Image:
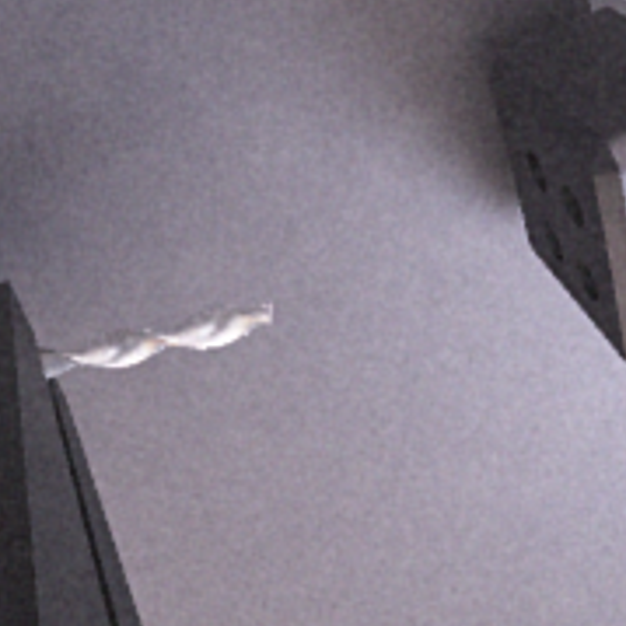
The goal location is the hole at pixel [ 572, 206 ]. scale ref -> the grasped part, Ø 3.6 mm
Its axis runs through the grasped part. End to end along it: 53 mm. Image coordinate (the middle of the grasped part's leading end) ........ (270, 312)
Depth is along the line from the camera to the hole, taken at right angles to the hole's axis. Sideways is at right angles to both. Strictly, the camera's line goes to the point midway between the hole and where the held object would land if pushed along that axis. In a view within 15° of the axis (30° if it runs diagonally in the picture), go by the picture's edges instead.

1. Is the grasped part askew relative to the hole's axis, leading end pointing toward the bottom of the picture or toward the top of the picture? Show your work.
Leading end at (270, 312)
20 mm back along its center line: (62, 359)
If it were straight, that would be at (58, 387)
The difference has a component of 26.4 px toward the top of the picture
At about 10.68 px/mm, that's 26.4 / 10.68 = 2.5 mm
Its back end leans asin(2.5 / 20) = 7° that way, so its leading end points toward the bottom of the picture
So: down

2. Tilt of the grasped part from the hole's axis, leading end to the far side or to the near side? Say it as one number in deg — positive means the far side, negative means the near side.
-10

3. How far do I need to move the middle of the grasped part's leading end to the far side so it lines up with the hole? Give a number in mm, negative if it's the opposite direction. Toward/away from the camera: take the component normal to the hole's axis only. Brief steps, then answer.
Leading end at (270, 312), hole at (572, 206)
Gap along the axis ≈ 28.0 mm
Pushed straight in, it lands at (557, 191)
Its miss has a component of 7.5 px to the far side
Scale that way ≈ 2.96 px/mm
Offset = 7.5 / 2.96 = 2.5 mm
So: -2.5
